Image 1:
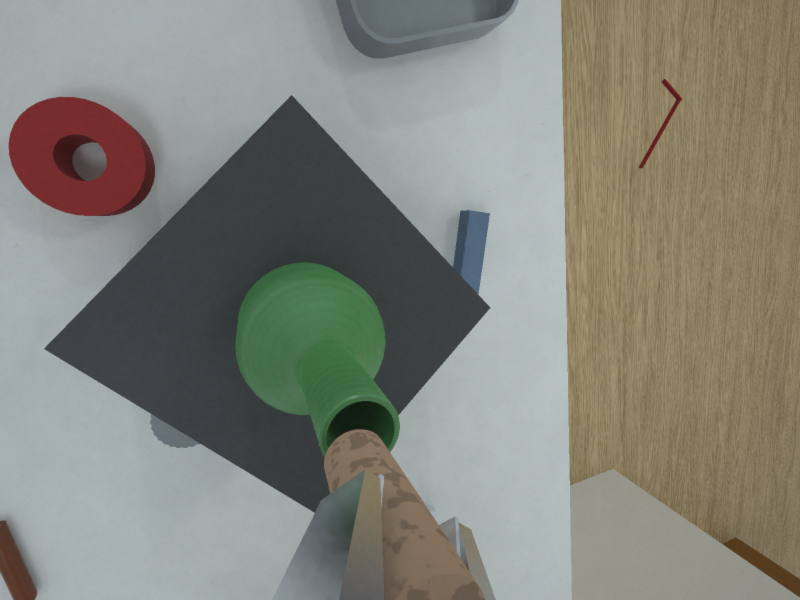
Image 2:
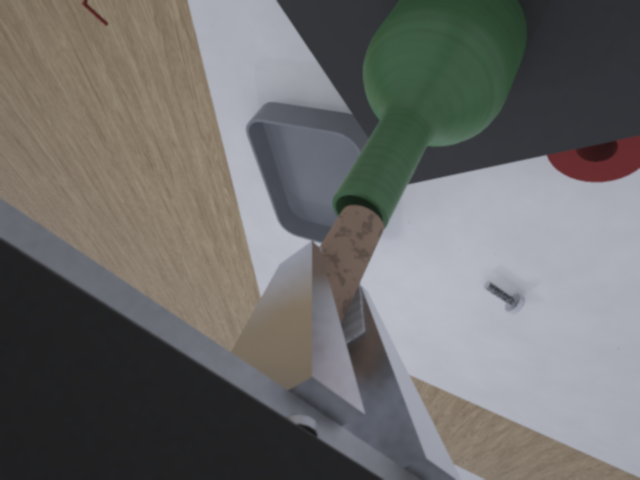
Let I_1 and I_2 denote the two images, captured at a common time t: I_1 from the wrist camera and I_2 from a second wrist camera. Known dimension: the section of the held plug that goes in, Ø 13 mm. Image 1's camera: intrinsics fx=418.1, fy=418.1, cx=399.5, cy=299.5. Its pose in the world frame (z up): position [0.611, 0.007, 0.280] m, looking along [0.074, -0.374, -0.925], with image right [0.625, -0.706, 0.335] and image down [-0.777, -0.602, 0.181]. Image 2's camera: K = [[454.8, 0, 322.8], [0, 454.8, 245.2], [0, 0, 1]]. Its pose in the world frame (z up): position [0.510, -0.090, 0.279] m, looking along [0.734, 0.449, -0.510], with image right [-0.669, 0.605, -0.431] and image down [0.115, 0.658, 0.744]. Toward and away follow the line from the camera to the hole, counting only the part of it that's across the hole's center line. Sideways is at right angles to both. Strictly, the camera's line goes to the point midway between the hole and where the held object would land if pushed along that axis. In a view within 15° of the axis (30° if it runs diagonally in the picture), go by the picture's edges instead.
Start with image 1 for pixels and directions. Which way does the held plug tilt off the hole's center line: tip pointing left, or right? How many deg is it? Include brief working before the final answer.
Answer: Tip at (355, 458)
30 mm back along its center line: (413, 590)
If it were straight, that would be at (413, 590)
The difference has a component of 0.0 px left
At about 8.59 px/mm, that's 0.0 / 8.59 = 0.0 mm
Its back end leans asin(0.0 / 30) = 0° that way
Final answer: 0 deg

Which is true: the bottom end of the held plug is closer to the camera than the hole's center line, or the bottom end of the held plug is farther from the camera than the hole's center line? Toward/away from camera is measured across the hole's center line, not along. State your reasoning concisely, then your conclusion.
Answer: Image 1: tip at (355, 458), hole at (361, 433)
Image 2: tip at (362, 221), hole at (358, 213)
Let g be the gap along the axis, d the offset away from image 1's camera, and s the offset to the right in image 1
s ≈ -3.0 mm
In image 1 it looks 3.4 mm out along the axis: 0.52 g + 0.85 d + 0.03 s = 3.4
In image 2 it looks 1.3 mm out along the axis: 0.81 g - 0.52 d + 0.29 s = 1.3
Solving: g = 3.8 mm, d = 1.8 mm
Final answer: Farther
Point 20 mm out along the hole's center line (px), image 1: (394, 496)
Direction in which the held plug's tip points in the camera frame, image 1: [-0.33, -0.18, 0.92]
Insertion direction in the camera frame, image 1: [-0.33, -0.18, 0.92]
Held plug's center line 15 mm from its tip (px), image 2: (338, 266)
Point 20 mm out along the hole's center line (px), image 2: (327, 271)
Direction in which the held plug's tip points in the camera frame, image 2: [0.43, -0.74, 0.51]
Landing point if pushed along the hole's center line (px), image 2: (368, 211)
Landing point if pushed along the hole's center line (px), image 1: (350, 448)

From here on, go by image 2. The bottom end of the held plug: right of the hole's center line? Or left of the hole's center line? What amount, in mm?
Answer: Right, 1.8 mm

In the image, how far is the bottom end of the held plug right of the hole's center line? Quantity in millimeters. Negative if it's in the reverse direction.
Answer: 1.8
